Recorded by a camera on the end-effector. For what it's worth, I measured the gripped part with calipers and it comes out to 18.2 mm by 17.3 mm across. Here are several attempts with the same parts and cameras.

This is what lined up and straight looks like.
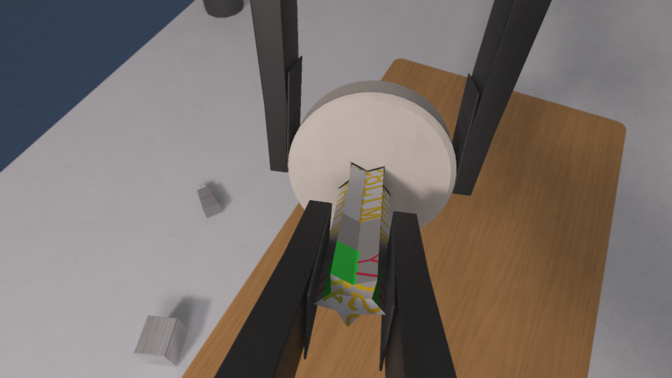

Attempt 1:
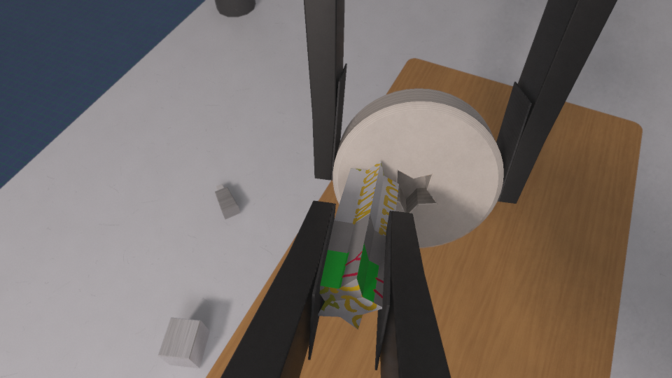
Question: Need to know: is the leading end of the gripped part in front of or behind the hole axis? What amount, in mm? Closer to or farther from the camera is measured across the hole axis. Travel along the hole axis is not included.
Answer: in front, 4 mm
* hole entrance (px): x=411, y=192

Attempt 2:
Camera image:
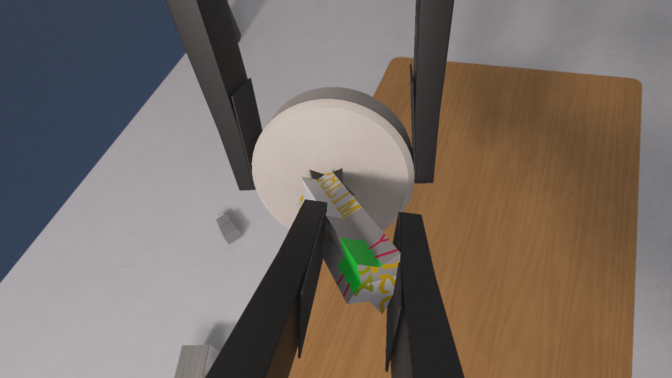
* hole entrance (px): x=328, y=189

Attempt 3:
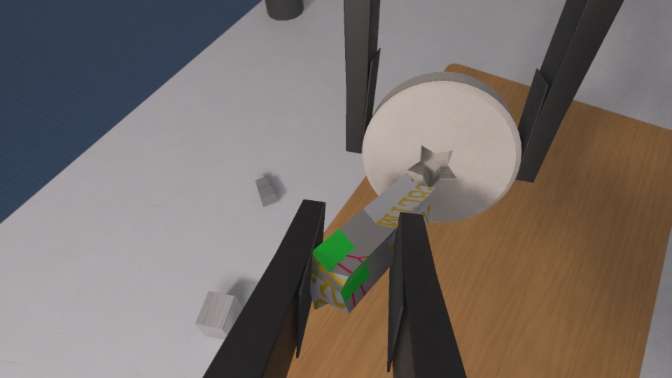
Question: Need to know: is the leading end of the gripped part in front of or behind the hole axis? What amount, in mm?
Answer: behind, 2 mm
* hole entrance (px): x=433, y=167

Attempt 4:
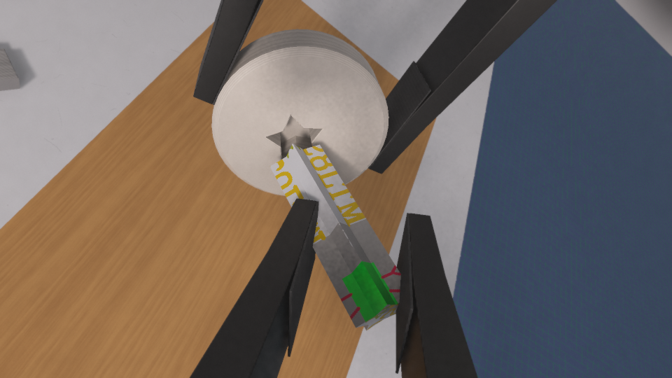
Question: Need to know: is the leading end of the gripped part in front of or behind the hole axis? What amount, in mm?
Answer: behind, 2 mm
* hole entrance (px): x=295, y=141

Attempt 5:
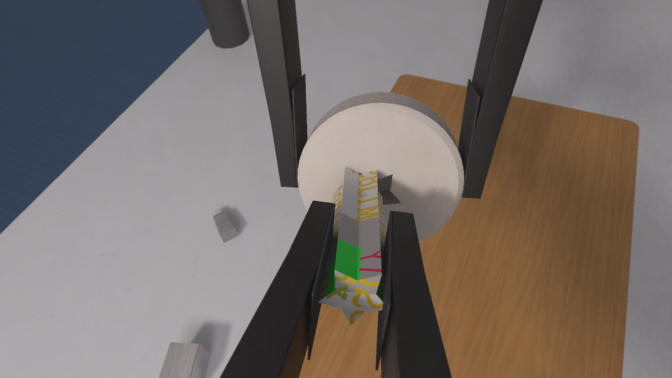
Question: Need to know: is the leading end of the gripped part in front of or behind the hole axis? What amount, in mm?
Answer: in front, 2 mm
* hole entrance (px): x=374, y=194
